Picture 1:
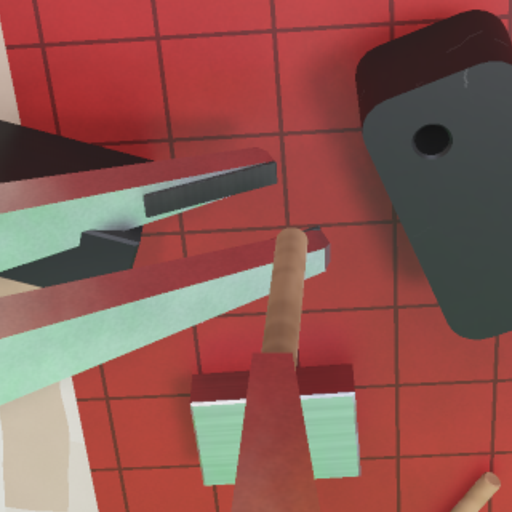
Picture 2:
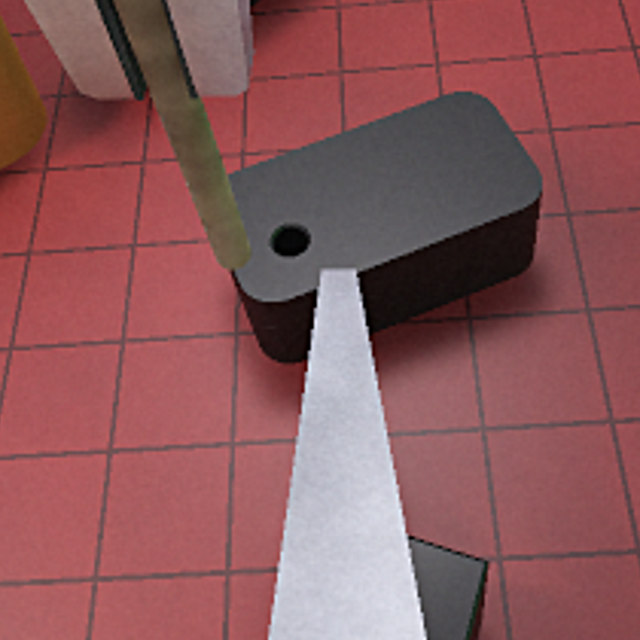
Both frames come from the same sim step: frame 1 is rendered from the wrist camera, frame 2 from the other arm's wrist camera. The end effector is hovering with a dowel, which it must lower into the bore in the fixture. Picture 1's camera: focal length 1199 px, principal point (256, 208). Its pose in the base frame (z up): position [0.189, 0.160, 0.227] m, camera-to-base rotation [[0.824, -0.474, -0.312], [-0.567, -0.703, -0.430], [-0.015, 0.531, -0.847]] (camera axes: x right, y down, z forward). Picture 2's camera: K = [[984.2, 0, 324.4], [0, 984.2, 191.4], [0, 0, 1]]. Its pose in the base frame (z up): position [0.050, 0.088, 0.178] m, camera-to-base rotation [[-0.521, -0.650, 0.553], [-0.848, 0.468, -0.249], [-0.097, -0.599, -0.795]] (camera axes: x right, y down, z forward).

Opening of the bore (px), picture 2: (290, 240)
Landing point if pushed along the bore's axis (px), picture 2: (270, 371)
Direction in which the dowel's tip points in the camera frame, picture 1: [0.09, -0.53, 0.84]
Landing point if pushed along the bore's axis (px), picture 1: (290, 133)
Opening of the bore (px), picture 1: (432, 141)
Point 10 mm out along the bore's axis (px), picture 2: (283, 209)
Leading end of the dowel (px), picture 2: (234, 255)
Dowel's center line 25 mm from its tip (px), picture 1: (281, 332)
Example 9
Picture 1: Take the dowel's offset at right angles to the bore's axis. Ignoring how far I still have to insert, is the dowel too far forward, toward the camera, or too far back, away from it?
It's too far forward.
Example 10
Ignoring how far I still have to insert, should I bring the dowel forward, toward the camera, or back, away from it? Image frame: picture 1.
I should bring it back.
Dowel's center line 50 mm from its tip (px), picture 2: (147, 15)
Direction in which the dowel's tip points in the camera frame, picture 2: [0.10, 0.54, 0.84]
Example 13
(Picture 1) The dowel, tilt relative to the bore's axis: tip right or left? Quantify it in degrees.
Right, 4.1 degrees
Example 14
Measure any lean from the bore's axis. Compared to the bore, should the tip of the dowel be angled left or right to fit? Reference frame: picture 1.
Left.
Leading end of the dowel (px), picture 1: (292, 239)
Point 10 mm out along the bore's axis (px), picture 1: (438, 167)
